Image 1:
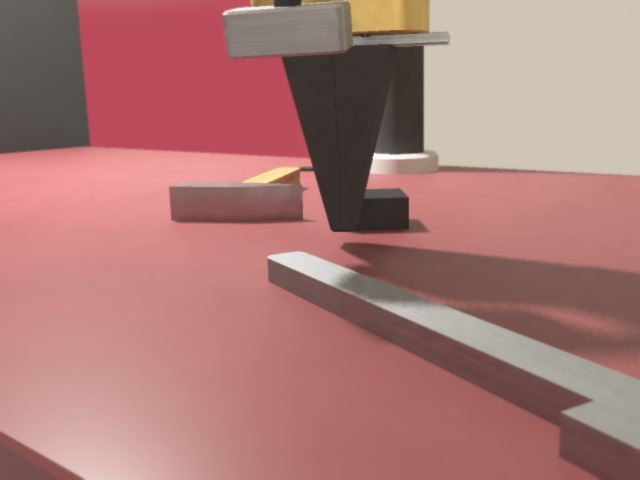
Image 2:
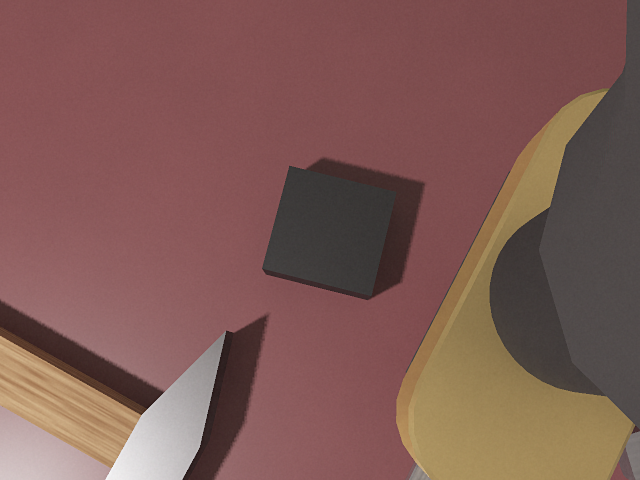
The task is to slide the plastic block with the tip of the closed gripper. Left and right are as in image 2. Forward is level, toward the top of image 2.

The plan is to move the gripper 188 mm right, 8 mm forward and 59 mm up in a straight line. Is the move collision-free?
Yes
